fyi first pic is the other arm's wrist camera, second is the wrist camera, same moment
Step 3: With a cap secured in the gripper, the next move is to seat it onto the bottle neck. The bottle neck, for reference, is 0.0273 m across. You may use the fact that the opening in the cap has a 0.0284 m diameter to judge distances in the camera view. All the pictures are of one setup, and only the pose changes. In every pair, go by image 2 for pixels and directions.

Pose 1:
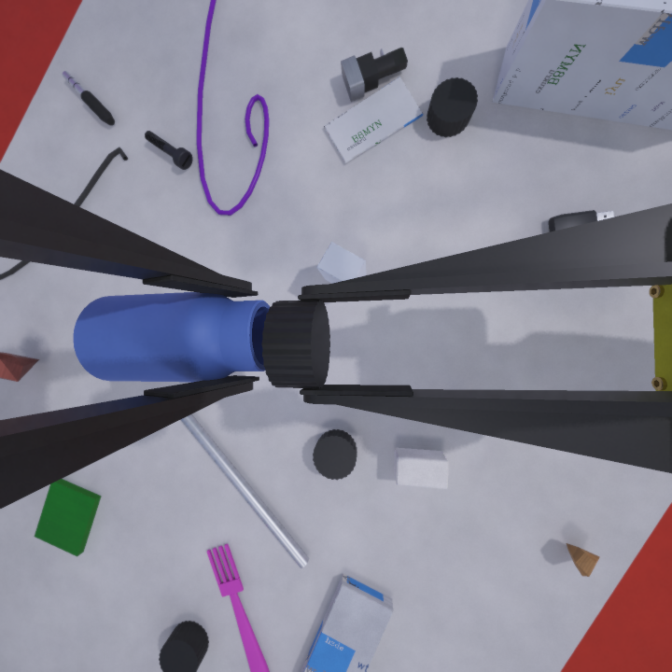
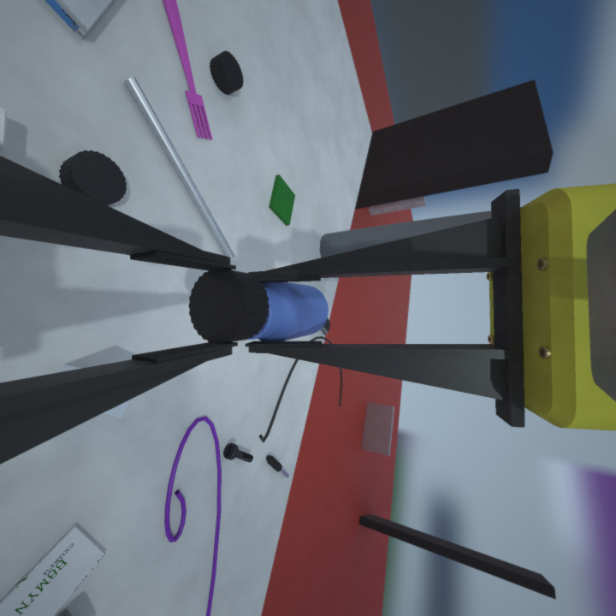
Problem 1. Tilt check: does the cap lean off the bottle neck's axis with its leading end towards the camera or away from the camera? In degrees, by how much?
0 degrees
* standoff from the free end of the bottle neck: 6 mm

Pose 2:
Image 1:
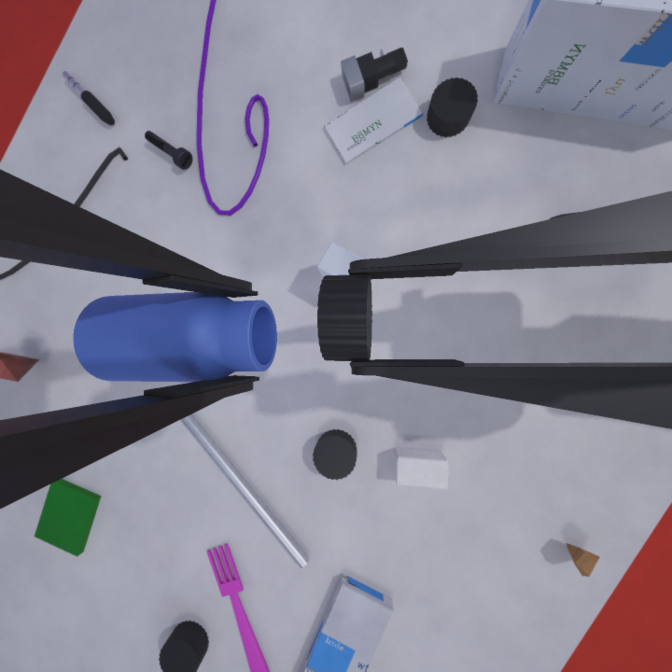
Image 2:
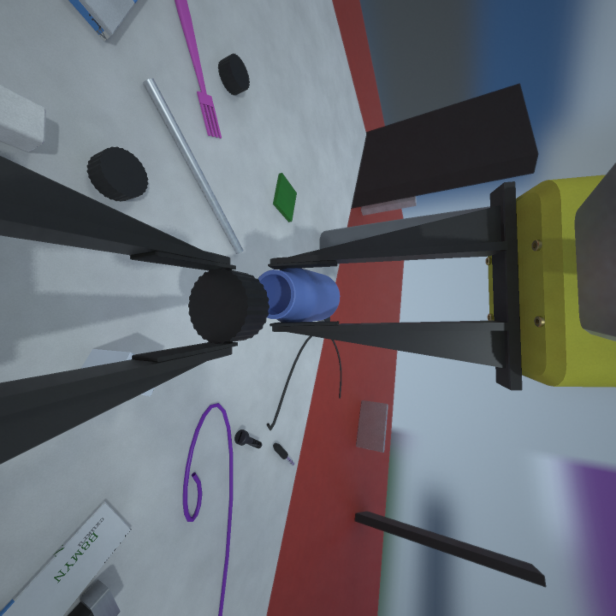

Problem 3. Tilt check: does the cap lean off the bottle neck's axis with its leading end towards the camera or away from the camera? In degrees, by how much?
0 degrees
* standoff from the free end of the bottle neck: 23 mm

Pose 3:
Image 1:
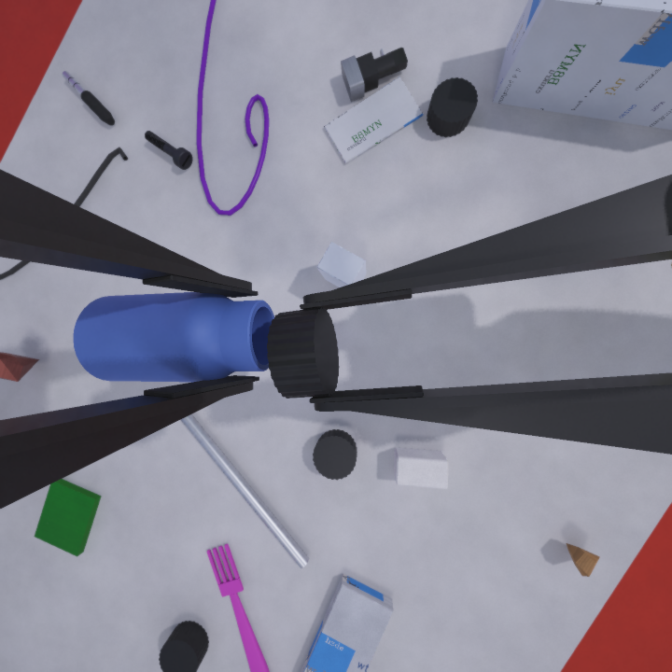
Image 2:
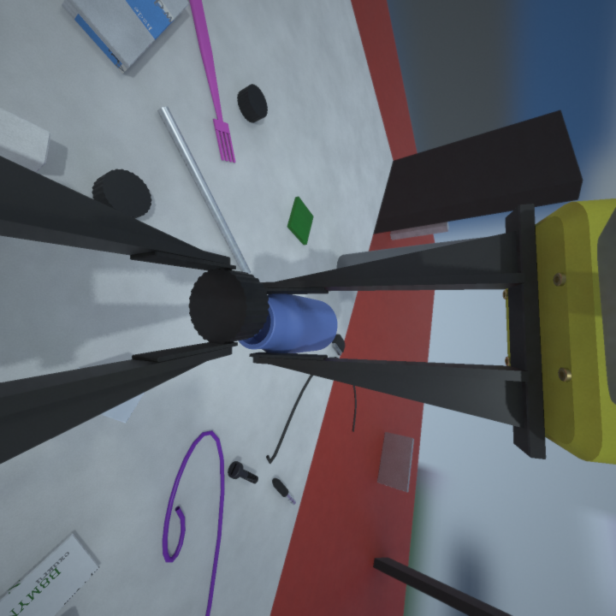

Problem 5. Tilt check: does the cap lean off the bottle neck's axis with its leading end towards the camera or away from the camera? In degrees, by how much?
4 degrees away
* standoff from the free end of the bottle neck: 8 mm

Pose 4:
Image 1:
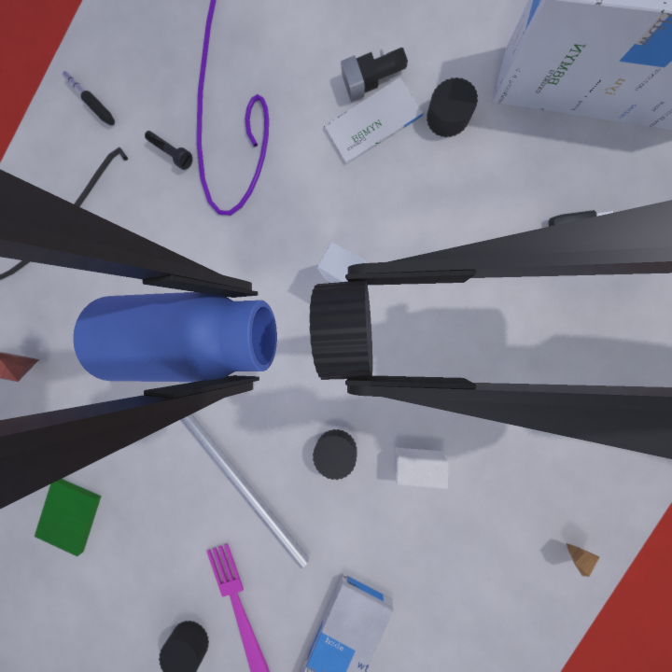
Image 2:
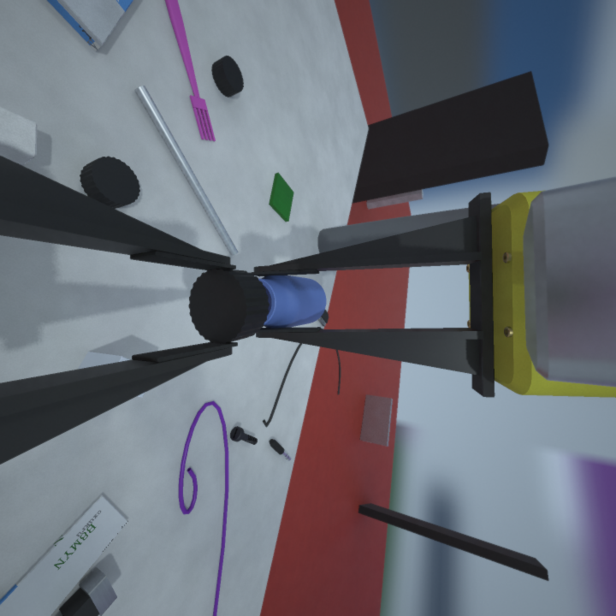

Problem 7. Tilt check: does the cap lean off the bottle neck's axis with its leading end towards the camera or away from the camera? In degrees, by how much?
1 degree towards
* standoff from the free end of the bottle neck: 24 mm

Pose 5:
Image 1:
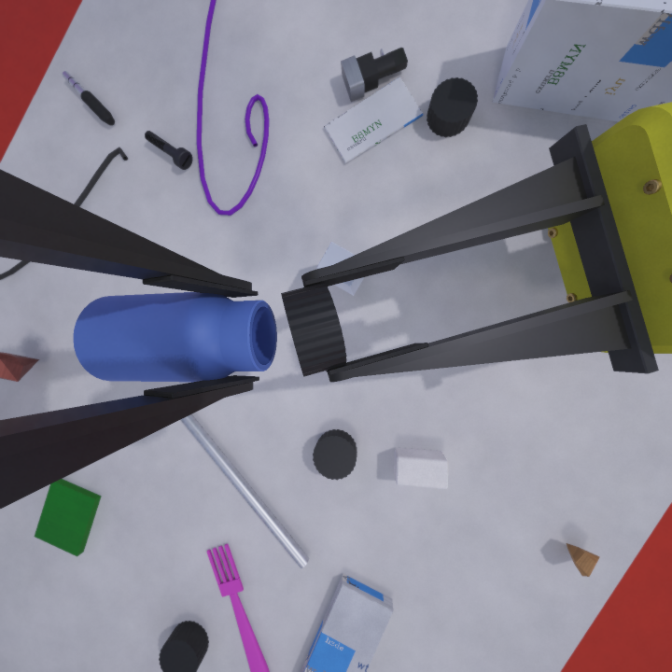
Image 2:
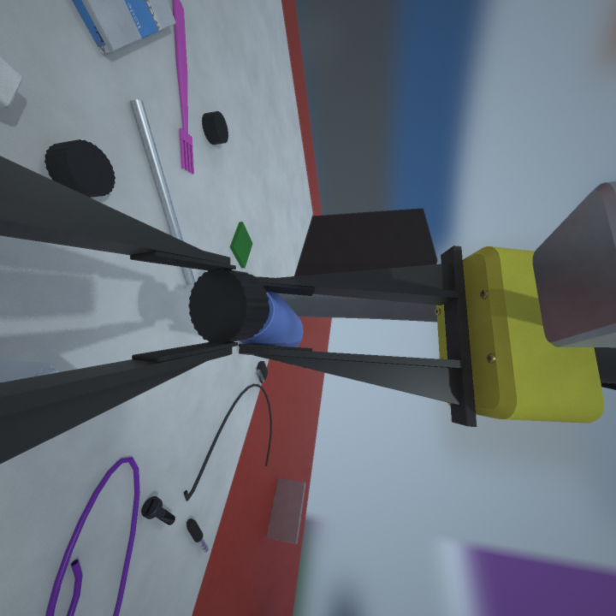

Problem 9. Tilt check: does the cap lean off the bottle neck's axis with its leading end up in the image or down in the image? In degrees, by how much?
13 degrees up
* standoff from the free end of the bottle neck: 11 mm

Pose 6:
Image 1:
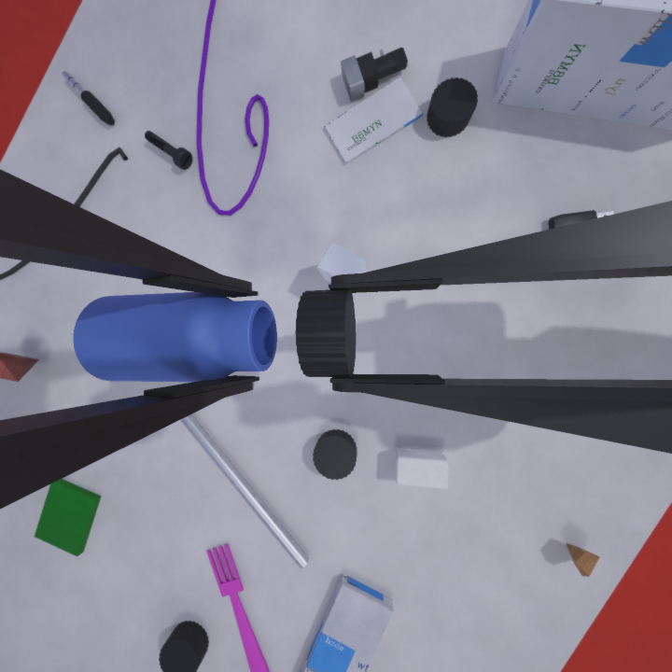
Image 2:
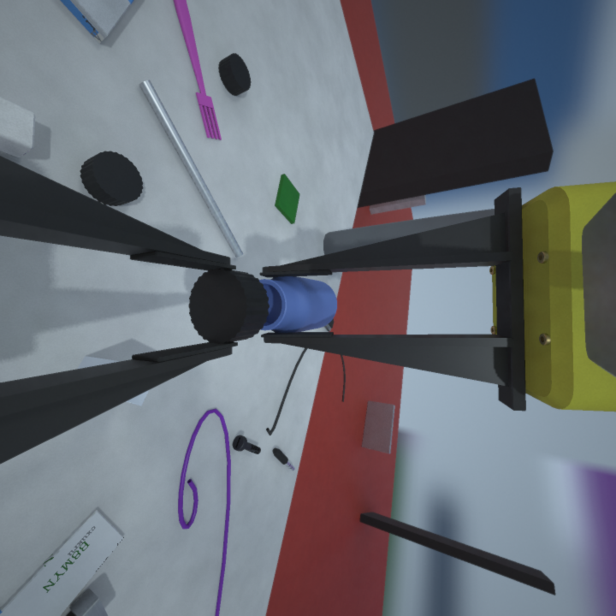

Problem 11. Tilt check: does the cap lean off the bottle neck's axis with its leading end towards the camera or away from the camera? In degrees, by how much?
0 degrees
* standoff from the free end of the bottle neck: 17 mm
